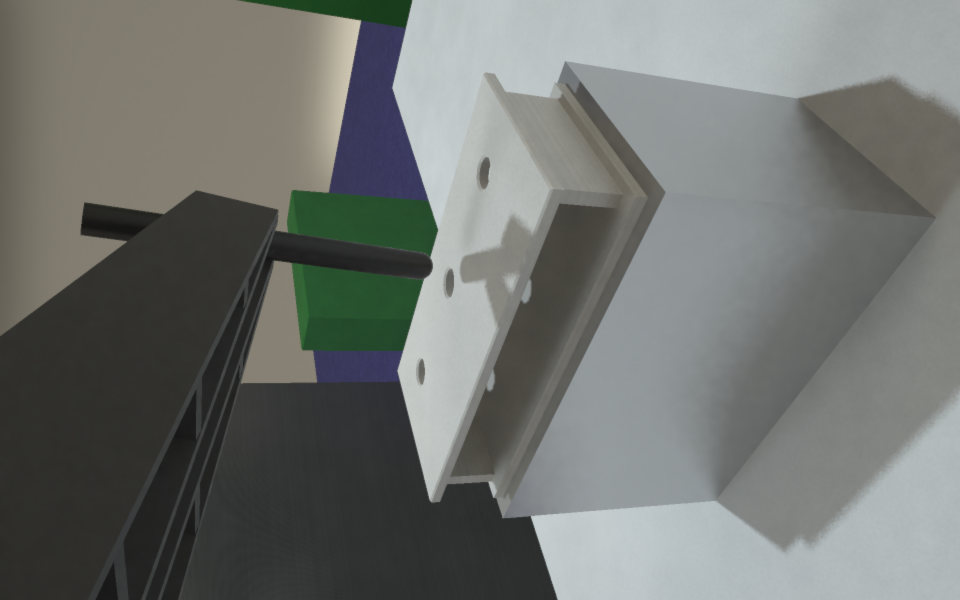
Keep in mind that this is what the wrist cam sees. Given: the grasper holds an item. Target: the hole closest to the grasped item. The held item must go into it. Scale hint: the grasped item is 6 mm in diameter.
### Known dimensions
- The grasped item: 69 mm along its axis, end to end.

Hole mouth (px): (448, 282)
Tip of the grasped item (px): (431, 267)
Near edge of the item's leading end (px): (434, 267)
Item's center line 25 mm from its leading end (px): (319, 251)
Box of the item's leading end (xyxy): [429, 261, 434, 273]
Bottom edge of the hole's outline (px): (447, 297)
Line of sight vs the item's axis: 67°
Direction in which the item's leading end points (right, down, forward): [0.89, 0.11, 0.44]
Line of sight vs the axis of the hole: 71°
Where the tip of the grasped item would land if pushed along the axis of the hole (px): (458, 268)
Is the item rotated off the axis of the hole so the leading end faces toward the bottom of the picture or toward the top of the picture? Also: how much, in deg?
5° down
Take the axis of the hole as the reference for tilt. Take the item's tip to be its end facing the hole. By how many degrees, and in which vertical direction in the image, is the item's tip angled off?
5° down
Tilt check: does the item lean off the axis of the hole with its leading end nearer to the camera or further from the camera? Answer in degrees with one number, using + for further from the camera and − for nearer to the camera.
5
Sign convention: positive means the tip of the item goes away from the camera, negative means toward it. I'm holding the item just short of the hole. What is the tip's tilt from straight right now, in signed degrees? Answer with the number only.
5
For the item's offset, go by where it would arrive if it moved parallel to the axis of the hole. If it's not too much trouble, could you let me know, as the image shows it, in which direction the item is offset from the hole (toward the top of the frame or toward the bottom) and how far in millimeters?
Toward the top of the frame, 3 mm
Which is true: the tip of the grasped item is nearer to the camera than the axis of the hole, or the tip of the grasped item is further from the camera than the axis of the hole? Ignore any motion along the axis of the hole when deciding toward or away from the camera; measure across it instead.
Nearer
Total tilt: 7°
